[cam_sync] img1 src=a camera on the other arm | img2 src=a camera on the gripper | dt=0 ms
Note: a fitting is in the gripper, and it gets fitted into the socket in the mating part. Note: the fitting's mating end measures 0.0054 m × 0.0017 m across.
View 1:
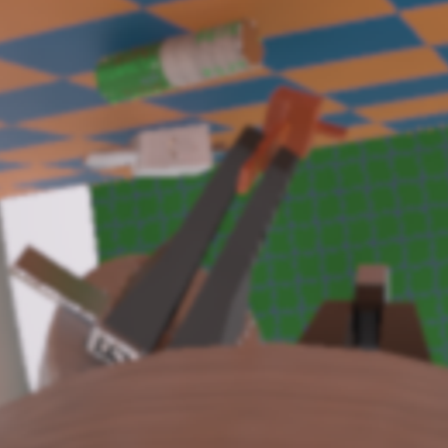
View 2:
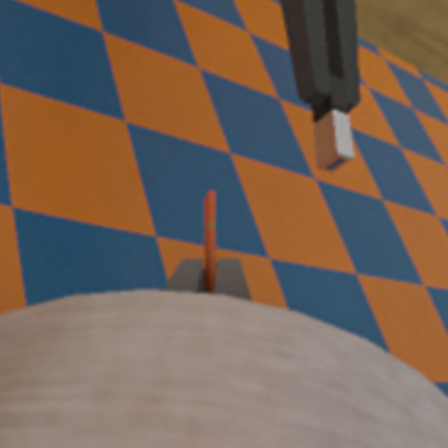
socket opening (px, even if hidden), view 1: [373, 286]
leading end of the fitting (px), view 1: [243, 181]
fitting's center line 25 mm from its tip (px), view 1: [265, 153]
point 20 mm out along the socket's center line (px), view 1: [376, 262]
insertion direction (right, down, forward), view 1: [0.00, 0.16, -0.99]
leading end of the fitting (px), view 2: [210, 194]
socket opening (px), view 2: [335, 164]
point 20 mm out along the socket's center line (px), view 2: [342, 228]
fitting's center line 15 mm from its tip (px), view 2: [210, 246]
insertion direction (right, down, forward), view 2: [-0.02, -0.84, 0.54]
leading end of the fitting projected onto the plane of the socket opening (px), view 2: [210, 172]
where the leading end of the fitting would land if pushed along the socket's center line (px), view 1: [237, 187]

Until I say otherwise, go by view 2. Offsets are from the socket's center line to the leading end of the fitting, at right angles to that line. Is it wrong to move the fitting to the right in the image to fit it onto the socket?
No

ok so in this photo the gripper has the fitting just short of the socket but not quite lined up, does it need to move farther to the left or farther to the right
farther to the right

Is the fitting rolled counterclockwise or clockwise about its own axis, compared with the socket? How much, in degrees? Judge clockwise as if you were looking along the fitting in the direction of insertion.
Unclear from this view: probably between 11° counterclockwise and 43° counterclockwise. I'd look again from closer, or from another side.

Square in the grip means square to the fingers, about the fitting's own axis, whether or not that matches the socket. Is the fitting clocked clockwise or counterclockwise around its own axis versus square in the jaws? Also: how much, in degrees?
Can't tell exactly from this view: somewhere between 41° clockwise and 9° clockwise. I'd look again from closer, or from another side.

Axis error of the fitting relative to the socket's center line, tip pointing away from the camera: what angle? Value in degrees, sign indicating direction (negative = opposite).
-6

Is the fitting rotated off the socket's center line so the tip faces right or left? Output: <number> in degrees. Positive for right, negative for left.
1

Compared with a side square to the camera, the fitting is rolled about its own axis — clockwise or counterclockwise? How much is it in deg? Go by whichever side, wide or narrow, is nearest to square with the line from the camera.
Unclear from this view: somewhere between 25° clockwise and 29° counterclockwise. A closer look or another angle would help.

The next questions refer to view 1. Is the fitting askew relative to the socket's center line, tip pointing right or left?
left

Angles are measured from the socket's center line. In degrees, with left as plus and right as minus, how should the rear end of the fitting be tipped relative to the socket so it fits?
+3°

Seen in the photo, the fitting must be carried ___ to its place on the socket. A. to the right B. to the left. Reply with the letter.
A
